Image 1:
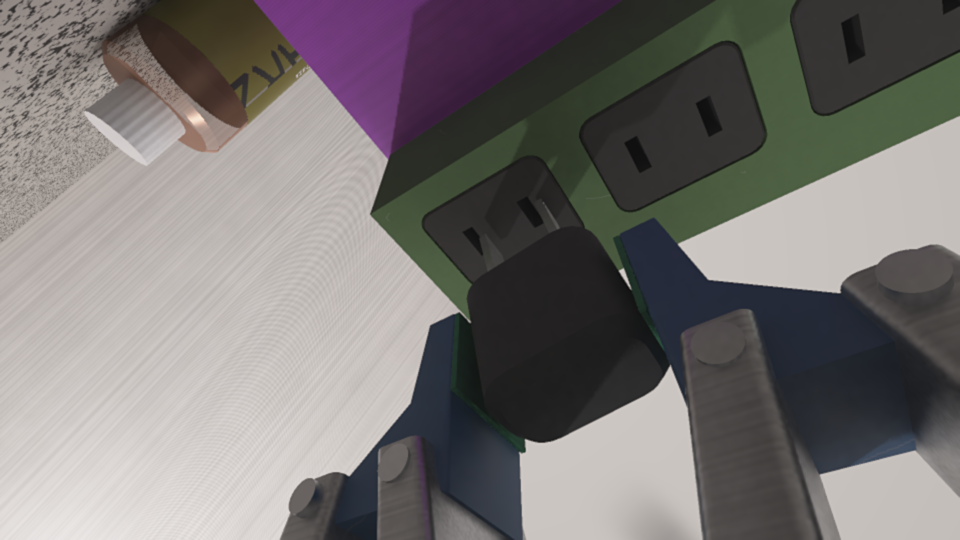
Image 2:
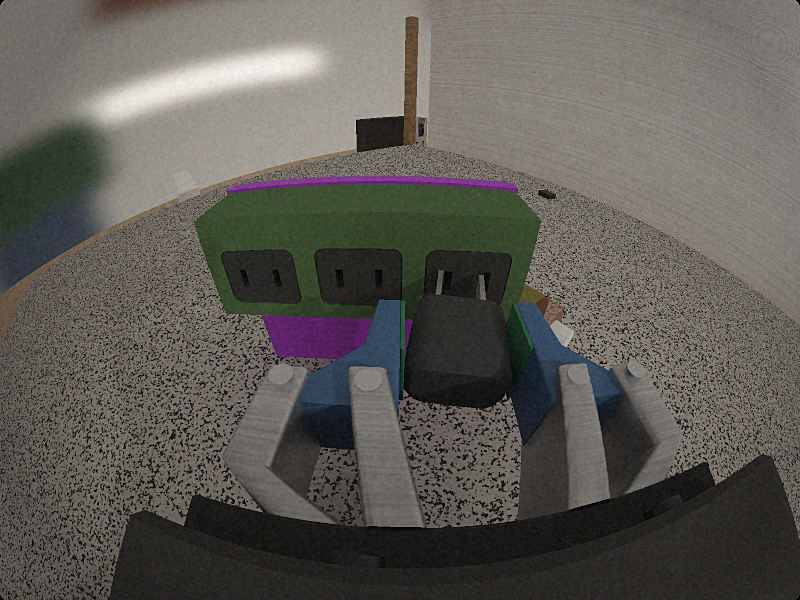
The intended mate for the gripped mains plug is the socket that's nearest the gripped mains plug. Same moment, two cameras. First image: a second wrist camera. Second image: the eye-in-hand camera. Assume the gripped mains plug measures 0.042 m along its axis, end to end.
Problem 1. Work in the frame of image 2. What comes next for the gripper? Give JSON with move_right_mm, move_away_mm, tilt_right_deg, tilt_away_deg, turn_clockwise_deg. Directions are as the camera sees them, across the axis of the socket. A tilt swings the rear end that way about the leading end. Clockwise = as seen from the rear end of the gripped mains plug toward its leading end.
{"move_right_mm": 2.0, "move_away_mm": 1.9, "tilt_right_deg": 8, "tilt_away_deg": 3, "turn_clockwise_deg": 0}
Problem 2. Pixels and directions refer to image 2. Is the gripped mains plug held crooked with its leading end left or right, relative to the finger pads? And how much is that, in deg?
Right, 9°
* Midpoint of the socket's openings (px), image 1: [503, 227]
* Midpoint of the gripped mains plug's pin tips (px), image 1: [517, 228]
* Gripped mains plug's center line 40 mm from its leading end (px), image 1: [576, 379]
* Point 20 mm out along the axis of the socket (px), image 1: [507, 294]
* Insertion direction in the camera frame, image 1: [0.02, -0.62, 0.78]
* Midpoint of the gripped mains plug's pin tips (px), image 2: [460, 280]
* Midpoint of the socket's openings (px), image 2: [466, 281]
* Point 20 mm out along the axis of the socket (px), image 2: [477, 323]
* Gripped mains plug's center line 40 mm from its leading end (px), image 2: [455, 382]
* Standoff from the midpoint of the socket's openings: 1.2 mm
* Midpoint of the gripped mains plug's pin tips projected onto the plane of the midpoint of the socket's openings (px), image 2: [459, 278]
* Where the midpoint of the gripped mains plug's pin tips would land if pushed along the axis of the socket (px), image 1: [517, 225]
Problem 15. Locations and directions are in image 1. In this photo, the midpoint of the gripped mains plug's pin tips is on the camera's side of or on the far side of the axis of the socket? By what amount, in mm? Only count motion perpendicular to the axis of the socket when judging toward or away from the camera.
Camera's side, 0.2 mm
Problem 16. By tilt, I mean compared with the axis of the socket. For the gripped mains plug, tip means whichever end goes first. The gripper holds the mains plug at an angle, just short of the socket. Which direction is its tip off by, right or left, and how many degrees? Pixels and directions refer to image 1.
Left, 8 degrees
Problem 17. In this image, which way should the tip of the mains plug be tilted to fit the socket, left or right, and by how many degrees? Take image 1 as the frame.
Right, 8 degrees
